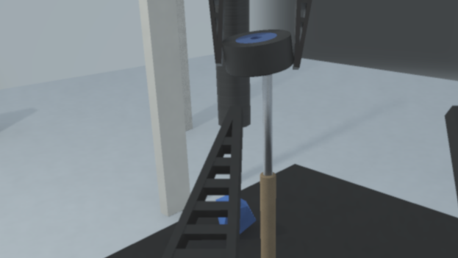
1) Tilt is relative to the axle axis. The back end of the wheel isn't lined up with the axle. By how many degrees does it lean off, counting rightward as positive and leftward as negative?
-7.4°

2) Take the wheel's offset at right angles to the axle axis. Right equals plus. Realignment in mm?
4.2 mm

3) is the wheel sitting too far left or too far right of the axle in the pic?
too far left

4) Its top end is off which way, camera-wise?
Toward the camera.

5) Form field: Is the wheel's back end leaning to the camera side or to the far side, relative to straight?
The back end leans 4.9° to the camera side.
